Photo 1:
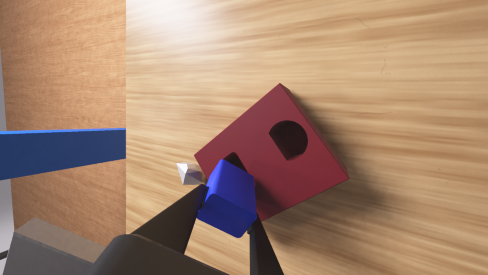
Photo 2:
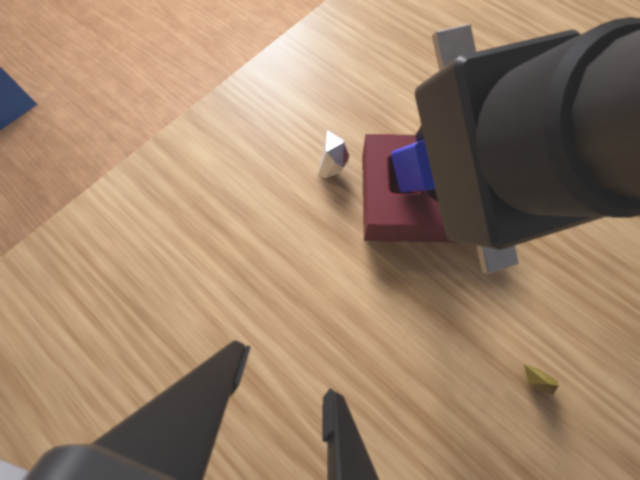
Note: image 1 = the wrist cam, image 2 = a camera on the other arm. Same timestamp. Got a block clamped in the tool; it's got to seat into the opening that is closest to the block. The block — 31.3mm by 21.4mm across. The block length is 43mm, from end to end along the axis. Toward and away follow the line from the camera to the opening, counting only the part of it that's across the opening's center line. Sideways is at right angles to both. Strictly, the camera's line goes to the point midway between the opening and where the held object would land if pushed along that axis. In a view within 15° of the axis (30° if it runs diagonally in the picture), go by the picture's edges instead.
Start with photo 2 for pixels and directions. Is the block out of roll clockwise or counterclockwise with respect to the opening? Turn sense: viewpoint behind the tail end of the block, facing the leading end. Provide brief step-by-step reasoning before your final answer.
Across its leading end, its midline runs from (403, 148) to (413, 189)
Matched to the opening, that would run from (410, 147) to (407, 189)
So it's rolled about 19° counterclockwise
Final answer: counterclockwise
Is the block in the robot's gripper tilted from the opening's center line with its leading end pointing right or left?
left
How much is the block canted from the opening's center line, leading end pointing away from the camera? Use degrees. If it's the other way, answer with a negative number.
22
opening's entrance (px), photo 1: (235, 175)
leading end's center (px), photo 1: (231, 177)
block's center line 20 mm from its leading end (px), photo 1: (229, 192)
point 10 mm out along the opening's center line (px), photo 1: (229, 178)
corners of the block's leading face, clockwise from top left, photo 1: (221, 158), (255, 176), (241, 195), (208, 178)
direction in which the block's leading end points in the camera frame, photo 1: [0.01, -0.33, 0.94]
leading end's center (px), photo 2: (408, 168)
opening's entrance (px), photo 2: (403, 174)
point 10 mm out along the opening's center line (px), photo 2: (406, 167)
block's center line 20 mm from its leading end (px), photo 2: (419, 166)
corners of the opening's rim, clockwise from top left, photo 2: (388, 156), (417, 156), (419, 193), (390, 192)
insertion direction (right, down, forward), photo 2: [0.01, 0.37, 0.93]
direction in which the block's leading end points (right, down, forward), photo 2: [-0.17, -0.09, 0.98]
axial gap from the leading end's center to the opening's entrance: 9.1 mm
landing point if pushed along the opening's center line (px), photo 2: (406, 175)
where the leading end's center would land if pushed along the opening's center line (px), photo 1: (237, 174)
